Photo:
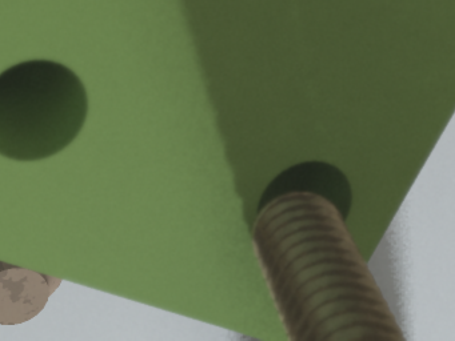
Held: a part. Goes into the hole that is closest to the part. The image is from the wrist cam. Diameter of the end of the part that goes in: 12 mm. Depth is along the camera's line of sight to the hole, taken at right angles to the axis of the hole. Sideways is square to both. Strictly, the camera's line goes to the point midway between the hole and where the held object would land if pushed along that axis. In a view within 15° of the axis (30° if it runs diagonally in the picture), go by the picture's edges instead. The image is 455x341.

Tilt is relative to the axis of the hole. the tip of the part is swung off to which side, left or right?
right
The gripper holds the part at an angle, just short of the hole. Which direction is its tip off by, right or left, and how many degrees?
Right, 8 degrees
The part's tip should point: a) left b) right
a
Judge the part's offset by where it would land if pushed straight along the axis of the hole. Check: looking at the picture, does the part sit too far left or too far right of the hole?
Too far left
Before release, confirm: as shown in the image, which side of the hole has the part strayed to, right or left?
Left
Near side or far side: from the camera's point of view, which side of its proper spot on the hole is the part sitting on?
Far side
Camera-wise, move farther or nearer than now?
Nearer
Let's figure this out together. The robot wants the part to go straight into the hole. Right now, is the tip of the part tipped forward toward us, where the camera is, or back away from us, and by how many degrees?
Back away from us, 6 degrees.
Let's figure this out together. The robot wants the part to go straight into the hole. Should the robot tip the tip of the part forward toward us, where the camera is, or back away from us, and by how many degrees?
Forward toward us, 6 degrees.
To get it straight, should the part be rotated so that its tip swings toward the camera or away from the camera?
Toward the camera
